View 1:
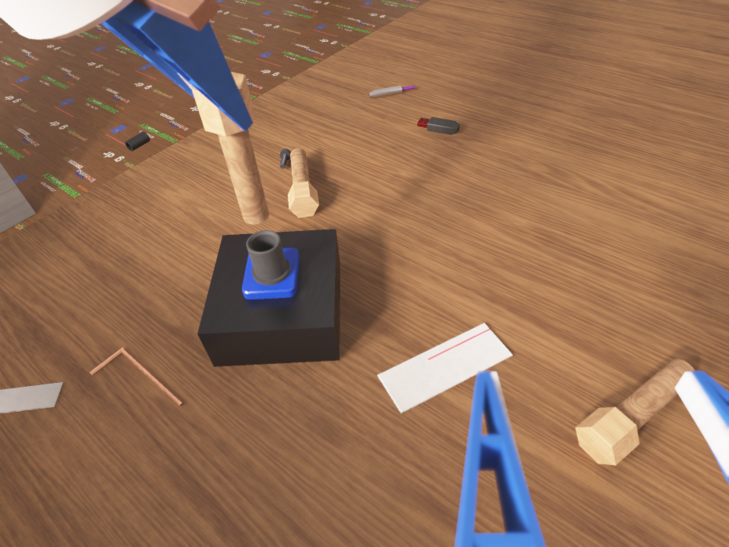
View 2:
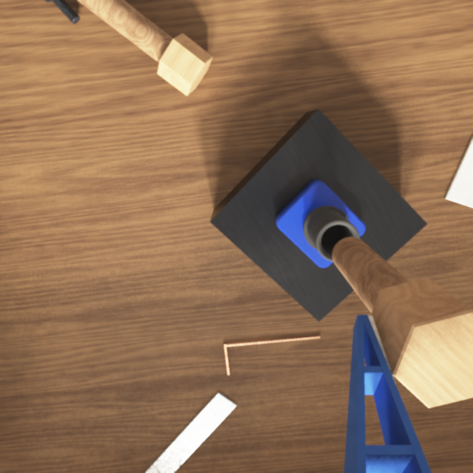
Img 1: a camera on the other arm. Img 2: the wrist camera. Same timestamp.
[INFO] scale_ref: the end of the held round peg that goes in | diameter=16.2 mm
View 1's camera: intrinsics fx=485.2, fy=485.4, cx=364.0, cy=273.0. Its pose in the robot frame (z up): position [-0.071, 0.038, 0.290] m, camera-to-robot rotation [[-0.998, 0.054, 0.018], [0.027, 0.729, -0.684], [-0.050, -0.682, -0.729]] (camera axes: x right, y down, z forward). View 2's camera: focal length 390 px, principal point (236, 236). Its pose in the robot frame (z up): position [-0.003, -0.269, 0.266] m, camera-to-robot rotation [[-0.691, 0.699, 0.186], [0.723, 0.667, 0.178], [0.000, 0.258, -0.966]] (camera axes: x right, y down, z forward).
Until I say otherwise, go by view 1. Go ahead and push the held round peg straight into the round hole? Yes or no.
Yes. It's lined up and straight, so slide it straight in.
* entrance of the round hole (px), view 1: (263, 241)
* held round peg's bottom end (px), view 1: (256, 215)
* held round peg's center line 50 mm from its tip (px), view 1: (236, 145)
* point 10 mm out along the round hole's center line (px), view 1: (260, 229)
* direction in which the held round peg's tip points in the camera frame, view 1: [0.05, 0.68, 0.73]
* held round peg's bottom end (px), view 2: (349, 254)
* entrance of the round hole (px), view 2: (338, 241)
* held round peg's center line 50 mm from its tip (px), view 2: (392, 300)
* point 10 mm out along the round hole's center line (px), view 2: (343, 247)
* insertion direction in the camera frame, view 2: [0.00, -0.26, 0.97]
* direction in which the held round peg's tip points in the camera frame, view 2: [0.00, -0.26, 0.97]
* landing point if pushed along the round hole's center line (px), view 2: (338, 241)
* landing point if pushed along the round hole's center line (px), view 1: (263, 241)
